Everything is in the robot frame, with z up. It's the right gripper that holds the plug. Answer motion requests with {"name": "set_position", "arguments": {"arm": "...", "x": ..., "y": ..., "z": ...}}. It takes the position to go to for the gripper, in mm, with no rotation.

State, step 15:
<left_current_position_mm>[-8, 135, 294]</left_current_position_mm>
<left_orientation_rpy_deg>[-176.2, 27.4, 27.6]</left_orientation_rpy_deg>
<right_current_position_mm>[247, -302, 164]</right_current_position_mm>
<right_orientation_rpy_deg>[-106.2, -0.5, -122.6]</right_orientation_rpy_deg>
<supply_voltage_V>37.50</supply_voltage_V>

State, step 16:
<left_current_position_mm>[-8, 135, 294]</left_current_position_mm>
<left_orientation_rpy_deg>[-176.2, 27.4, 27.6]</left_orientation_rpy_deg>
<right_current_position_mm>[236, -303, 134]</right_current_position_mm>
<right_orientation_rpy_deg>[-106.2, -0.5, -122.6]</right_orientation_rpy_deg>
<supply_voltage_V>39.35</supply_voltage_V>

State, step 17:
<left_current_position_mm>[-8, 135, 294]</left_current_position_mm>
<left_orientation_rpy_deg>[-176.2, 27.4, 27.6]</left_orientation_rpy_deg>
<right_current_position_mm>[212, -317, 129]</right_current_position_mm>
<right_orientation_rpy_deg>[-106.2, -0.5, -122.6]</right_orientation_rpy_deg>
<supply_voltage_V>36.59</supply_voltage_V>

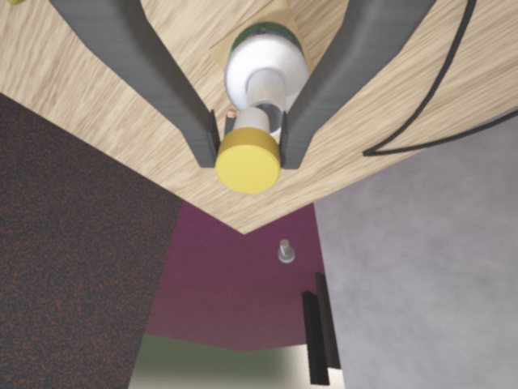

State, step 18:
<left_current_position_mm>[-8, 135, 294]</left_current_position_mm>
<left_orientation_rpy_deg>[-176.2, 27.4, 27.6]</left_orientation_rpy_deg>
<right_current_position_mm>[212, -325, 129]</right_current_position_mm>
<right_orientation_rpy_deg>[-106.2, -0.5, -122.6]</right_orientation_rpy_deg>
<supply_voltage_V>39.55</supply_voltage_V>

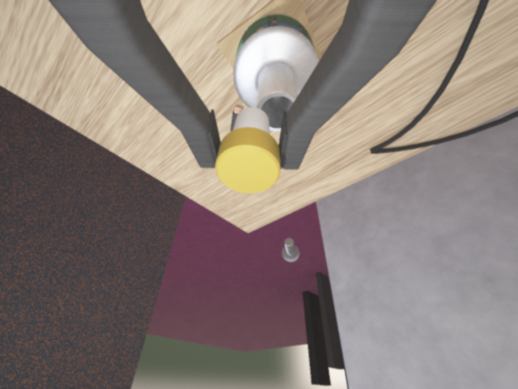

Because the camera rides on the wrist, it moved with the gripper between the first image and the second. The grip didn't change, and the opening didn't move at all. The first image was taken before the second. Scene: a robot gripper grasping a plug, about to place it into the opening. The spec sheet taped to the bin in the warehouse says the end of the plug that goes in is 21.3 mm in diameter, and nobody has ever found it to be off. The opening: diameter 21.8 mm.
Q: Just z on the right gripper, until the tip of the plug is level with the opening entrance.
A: {"name": "set_position", "arguments": {"arm": "right", "x": 212, "y": -325, "z": 116}}

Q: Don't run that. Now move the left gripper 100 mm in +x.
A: {"name": "set_position", "arguments": {"arm": "left", "x": 92, "y": 135, "z": 294}}

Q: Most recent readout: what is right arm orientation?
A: [-106.2, -0.5, -122.6]

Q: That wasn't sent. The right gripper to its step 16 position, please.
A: {"name": "set_position", "arguments": {"arm": "right", "x": 236, "y": -303, "z": 134}}
